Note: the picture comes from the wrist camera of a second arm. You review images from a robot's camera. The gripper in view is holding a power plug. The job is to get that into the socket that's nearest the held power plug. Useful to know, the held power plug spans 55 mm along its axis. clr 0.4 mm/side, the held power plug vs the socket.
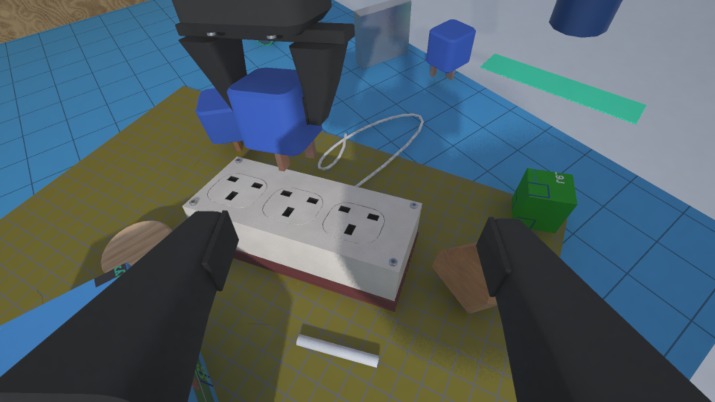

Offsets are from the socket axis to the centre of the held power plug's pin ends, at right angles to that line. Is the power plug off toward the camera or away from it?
away

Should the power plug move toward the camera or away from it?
toward

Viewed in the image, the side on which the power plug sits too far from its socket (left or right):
Right

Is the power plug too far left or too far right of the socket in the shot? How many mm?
Right, 2.7 mm

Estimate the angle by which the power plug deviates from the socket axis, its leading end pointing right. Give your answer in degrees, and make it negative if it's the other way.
3.9

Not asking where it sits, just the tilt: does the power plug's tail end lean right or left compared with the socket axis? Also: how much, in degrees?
Left, 3.9°

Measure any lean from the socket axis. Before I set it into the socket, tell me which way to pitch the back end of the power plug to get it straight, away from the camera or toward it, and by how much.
Toward the camera by 2.8°

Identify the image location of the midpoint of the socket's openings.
(293, 205)

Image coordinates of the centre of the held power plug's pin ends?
(290, 161)

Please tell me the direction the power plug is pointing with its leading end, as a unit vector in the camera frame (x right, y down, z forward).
[0.05, 0.75, 0.66]

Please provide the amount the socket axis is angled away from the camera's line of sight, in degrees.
47.3°

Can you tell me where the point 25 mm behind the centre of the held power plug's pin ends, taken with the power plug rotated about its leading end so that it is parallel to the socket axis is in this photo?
(285, 129)

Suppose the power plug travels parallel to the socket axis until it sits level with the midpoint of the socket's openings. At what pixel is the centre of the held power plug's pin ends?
(296, 201)
